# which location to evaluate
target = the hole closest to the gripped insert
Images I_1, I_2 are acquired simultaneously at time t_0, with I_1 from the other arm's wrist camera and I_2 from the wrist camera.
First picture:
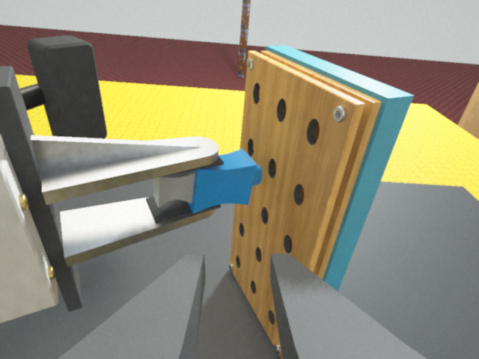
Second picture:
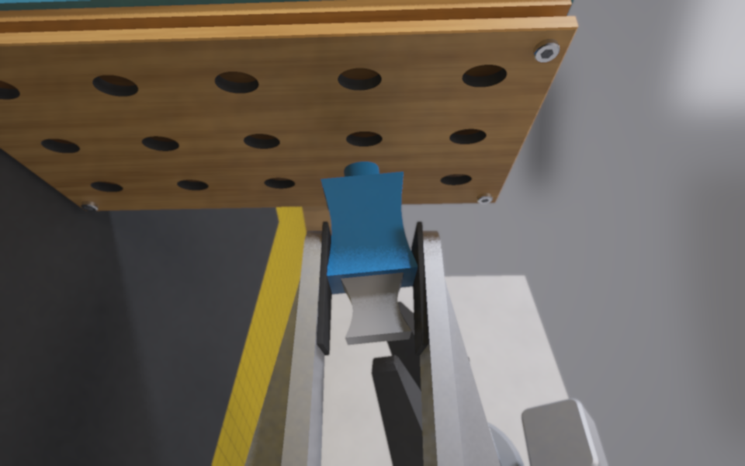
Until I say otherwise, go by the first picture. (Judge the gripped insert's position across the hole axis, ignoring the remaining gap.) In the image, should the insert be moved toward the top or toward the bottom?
Top
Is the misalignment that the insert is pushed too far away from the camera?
No
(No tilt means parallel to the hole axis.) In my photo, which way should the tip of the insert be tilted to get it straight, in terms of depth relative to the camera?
Toward the camera
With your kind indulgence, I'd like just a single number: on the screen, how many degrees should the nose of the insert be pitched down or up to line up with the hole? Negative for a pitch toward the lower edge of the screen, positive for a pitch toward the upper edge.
+4°
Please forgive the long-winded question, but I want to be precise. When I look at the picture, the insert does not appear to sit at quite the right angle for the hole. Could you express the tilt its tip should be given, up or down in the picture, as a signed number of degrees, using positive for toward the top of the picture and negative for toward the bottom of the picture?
+4°
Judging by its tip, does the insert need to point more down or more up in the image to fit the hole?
up
